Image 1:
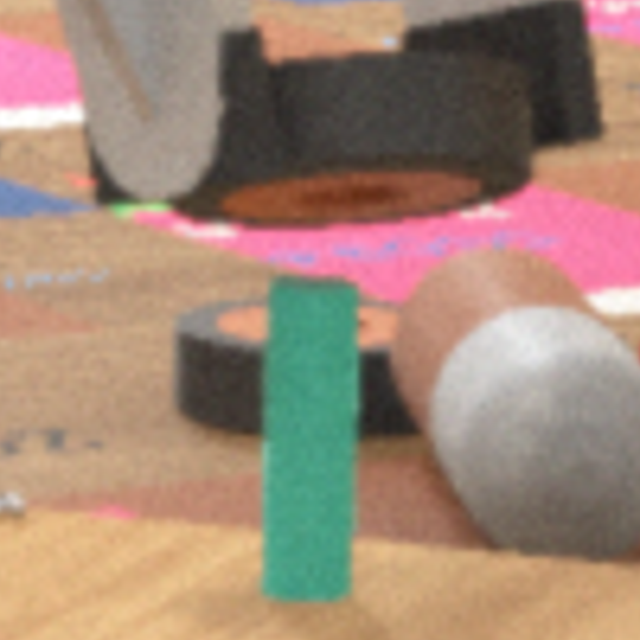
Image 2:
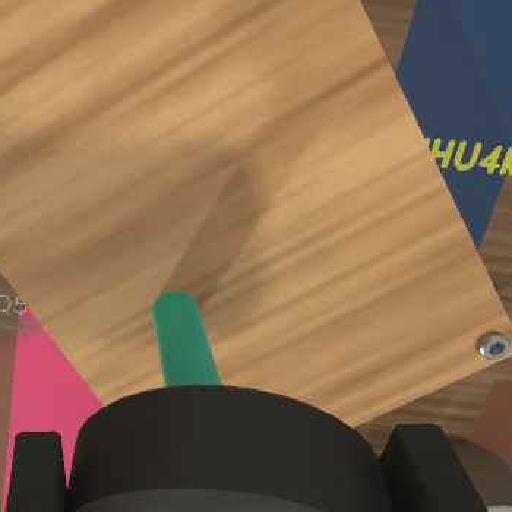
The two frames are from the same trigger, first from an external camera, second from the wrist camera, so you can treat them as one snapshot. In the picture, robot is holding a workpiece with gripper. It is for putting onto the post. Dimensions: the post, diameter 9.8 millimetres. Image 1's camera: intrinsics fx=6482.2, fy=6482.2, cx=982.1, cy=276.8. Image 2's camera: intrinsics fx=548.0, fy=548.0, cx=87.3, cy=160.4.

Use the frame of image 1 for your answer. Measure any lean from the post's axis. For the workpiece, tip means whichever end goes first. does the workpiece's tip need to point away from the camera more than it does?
yes
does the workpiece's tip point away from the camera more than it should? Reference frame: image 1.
no
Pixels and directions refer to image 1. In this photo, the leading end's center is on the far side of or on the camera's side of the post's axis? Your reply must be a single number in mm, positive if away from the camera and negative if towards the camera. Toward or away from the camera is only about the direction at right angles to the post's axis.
-4.0
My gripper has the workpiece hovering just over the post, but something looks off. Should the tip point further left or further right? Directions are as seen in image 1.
Further left.
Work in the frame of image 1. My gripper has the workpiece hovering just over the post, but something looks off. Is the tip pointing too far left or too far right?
Too far right.
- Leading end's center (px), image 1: (350, 197)
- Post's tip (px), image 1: (314, 282)
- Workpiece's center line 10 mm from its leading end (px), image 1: (343, 105)
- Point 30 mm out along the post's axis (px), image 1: (320, 4)
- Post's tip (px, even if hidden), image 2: (205, 436)
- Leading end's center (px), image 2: (219, 462)
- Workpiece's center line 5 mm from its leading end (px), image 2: (221, 503)
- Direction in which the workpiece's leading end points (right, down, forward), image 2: [0.15, -0.60, 0.79]
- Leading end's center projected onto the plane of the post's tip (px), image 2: (205, 408)
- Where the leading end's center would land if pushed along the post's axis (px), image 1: (348, 290)
